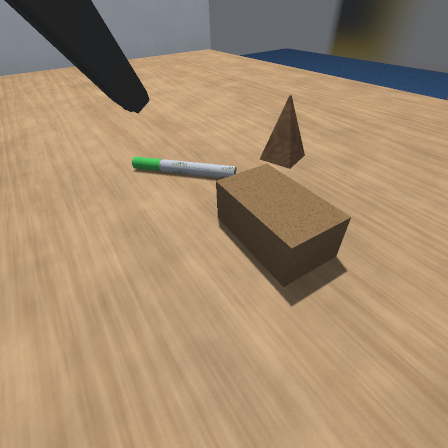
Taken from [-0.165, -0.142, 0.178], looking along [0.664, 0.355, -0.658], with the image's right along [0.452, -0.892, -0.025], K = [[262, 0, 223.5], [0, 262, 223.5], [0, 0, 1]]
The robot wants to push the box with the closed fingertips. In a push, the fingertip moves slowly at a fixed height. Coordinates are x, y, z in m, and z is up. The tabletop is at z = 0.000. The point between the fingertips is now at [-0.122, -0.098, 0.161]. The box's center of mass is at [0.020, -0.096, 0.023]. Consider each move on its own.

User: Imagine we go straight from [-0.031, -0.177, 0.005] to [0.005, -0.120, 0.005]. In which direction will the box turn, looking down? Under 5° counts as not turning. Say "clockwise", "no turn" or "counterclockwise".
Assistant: no turn

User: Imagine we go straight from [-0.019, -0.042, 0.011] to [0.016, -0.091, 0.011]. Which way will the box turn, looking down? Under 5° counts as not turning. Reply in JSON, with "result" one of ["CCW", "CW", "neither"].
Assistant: {"result": "neither"}

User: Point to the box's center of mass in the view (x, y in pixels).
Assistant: [274, 217]
